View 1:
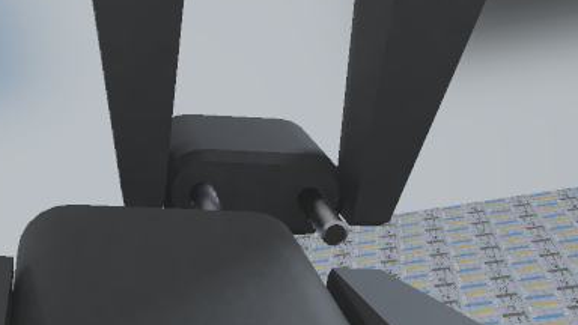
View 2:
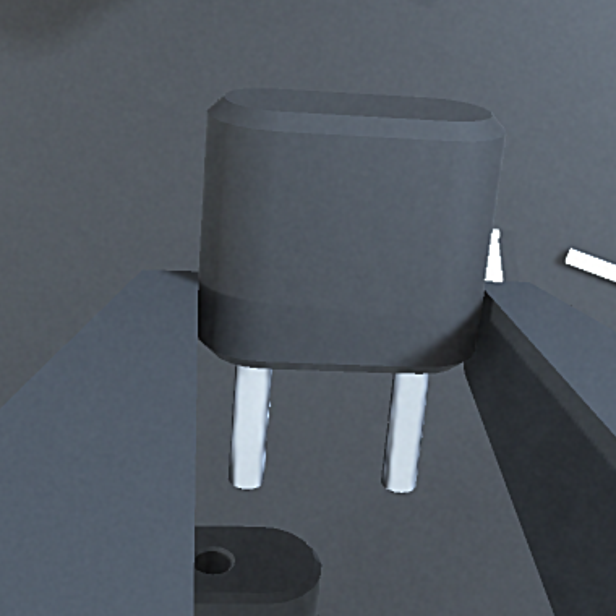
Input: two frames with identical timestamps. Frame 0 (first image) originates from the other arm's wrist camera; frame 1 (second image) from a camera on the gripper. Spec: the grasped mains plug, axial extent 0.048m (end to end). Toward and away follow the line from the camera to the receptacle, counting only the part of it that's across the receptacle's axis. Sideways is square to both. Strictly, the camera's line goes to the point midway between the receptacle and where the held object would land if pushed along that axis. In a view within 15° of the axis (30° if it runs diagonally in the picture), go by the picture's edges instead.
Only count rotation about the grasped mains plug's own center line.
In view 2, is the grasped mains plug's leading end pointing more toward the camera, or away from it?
Away
